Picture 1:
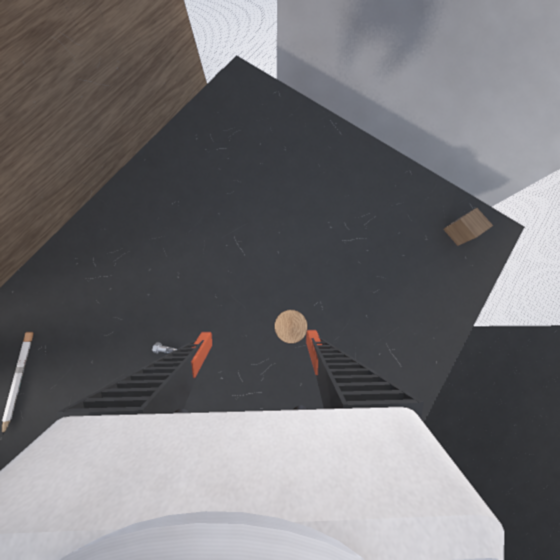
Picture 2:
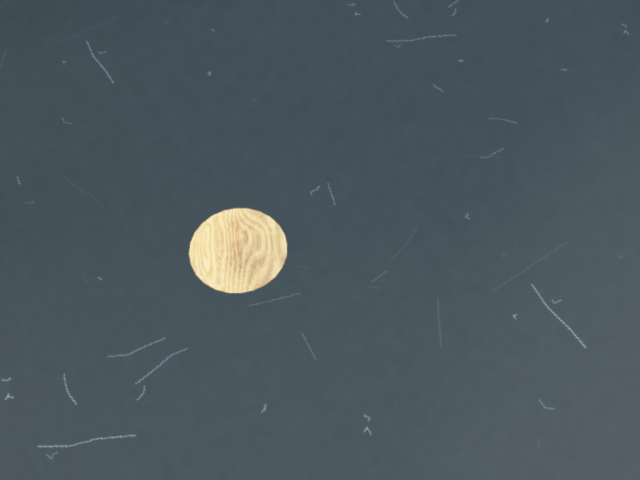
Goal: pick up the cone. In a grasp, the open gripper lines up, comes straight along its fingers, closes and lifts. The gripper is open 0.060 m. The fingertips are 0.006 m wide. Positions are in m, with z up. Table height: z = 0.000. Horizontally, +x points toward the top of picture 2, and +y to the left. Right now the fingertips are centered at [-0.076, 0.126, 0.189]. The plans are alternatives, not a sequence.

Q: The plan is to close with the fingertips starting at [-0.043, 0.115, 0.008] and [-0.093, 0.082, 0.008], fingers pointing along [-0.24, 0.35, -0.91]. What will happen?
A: It slips out of the fingers as they lift.

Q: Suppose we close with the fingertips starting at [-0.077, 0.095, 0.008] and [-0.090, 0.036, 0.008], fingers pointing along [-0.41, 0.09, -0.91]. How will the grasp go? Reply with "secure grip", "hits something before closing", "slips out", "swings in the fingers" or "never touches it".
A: hits something before closing

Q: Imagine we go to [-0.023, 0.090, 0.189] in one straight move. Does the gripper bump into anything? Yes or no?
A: No

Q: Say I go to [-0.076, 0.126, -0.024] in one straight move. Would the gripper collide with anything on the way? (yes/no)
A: yes
